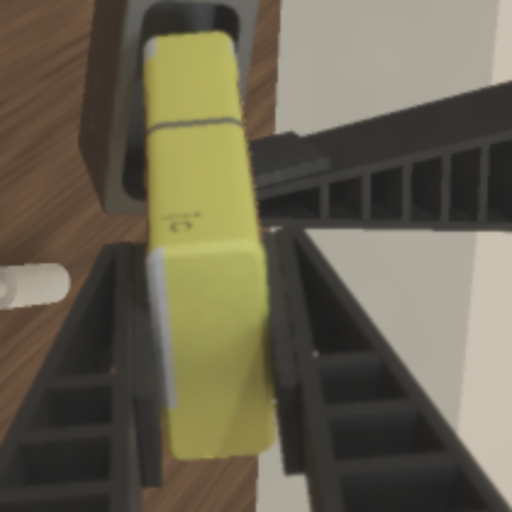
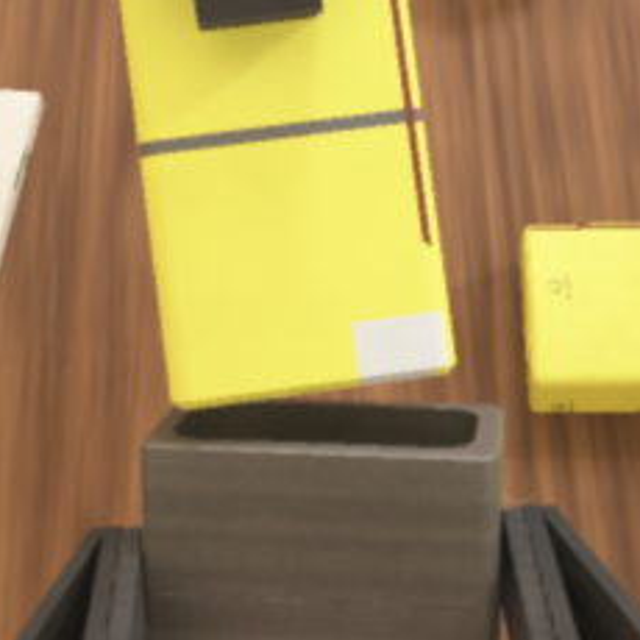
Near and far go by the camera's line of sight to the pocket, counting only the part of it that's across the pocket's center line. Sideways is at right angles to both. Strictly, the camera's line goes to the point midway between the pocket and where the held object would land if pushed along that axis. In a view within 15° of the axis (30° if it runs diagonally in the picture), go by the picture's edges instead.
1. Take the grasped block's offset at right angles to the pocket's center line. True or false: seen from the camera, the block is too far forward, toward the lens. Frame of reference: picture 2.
True
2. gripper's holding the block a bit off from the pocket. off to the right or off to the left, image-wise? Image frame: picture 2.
to the left
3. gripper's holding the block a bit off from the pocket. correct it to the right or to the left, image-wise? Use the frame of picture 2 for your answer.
to the right
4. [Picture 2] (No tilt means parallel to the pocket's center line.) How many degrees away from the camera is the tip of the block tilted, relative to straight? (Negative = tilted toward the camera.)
-10.6°
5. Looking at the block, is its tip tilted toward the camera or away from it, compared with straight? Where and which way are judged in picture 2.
toward
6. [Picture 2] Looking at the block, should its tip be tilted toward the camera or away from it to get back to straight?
away
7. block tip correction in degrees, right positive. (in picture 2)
-7.2
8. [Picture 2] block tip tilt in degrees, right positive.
7.2
